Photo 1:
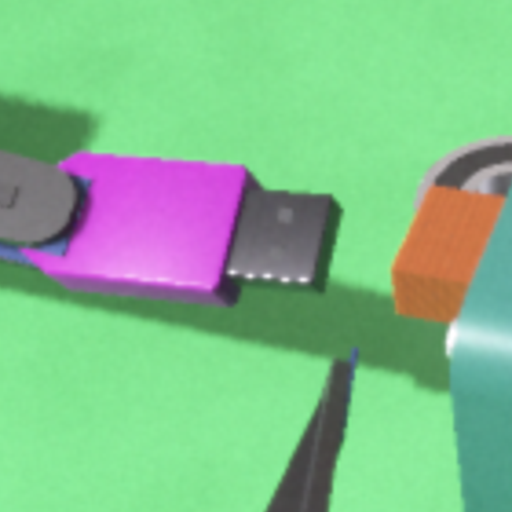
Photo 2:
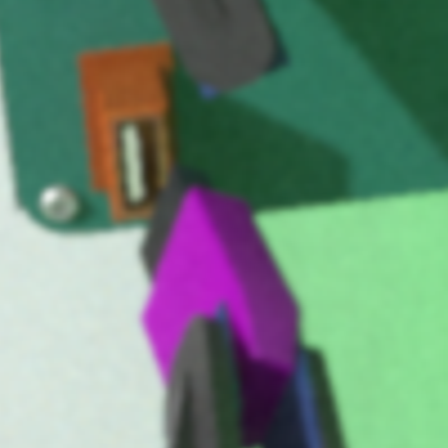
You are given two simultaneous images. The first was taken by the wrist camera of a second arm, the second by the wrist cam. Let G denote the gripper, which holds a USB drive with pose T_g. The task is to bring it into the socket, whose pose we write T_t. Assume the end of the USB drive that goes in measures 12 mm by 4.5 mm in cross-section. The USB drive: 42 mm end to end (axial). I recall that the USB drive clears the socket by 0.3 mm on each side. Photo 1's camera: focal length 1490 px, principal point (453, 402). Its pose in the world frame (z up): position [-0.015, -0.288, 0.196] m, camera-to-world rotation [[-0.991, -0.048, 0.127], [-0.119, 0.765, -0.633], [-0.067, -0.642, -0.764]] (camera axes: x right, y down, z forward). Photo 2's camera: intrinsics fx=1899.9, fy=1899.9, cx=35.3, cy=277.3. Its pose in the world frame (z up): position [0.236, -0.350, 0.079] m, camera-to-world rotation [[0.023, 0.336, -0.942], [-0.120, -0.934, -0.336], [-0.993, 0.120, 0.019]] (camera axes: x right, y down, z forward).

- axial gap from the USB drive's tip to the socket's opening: 11.4 mm
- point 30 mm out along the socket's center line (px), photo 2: (165, 292)
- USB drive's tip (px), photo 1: (328, 245)
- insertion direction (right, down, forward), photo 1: [0.95, 0.19, -0.24]
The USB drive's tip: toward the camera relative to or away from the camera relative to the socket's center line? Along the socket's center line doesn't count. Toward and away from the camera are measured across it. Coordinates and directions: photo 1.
away
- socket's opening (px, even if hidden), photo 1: (411, 248)
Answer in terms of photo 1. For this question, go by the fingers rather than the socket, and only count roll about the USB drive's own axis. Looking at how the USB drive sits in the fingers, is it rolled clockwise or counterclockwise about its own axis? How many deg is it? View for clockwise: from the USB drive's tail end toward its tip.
0°
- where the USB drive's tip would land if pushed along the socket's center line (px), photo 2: (161, 167)
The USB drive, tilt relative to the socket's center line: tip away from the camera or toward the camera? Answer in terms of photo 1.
toward
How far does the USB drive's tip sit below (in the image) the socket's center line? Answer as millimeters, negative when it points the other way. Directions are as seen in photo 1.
+1.4
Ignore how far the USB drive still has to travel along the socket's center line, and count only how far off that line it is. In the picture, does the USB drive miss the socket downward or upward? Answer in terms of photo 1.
It misses downward in the picture.
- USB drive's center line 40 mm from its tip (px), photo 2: (249, 393)
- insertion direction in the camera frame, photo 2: [-0.04, -0.50, 0.86]
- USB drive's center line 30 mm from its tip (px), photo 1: (117, 225)
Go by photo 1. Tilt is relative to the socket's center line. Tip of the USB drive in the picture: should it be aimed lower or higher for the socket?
lower
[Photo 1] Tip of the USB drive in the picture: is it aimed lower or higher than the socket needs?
higher
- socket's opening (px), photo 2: (140, 166)
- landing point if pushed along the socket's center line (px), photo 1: (414, 260)
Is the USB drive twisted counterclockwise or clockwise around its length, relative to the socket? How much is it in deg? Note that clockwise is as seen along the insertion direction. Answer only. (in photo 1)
clockwise, 25°
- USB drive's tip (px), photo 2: (171, 211)
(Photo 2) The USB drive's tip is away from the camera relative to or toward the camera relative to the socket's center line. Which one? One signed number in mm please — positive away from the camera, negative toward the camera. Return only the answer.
+0.8
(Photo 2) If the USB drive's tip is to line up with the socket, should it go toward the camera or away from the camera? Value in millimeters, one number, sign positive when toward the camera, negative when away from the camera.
+0.8
